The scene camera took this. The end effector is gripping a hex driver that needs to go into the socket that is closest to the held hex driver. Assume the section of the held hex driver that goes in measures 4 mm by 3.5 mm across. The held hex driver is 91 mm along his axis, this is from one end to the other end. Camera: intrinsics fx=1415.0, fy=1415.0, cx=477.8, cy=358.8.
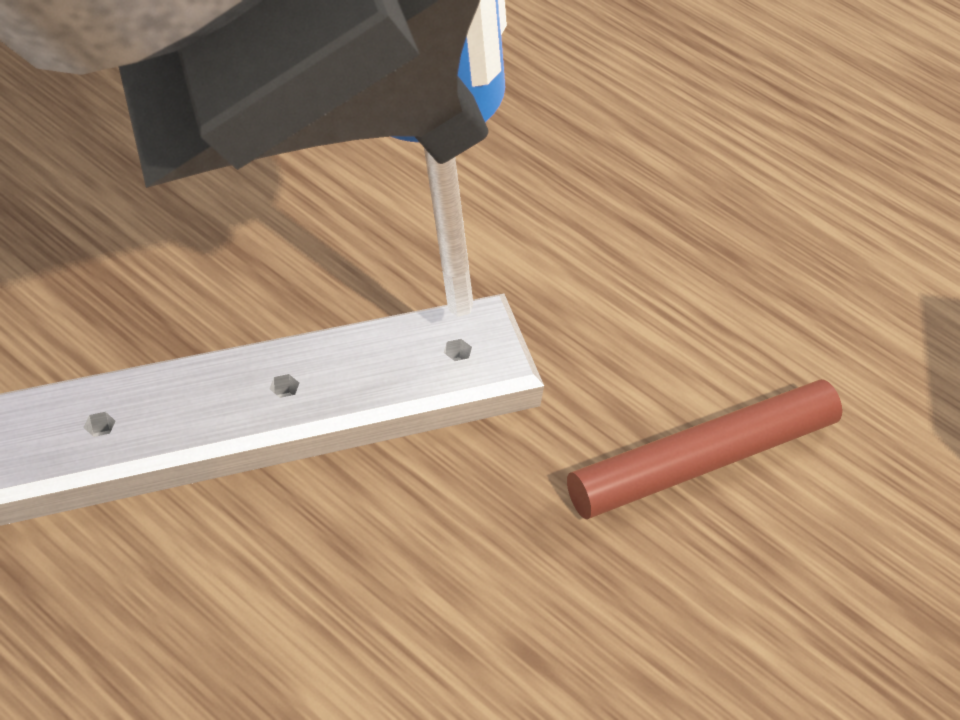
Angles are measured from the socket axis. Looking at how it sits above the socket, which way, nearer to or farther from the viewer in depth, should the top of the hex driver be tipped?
Away from the viewer
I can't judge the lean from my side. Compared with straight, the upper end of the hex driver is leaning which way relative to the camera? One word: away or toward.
toward
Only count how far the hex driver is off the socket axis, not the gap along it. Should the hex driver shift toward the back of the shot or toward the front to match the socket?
Toward the front
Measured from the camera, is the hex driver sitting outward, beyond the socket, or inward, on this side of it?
Outward
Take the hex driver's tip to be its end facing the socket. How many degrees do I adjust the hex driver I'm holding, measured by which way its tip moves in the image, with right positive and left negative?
-9°
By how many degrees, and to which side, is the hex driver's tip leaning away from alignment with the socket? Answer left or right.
9 degrees, right
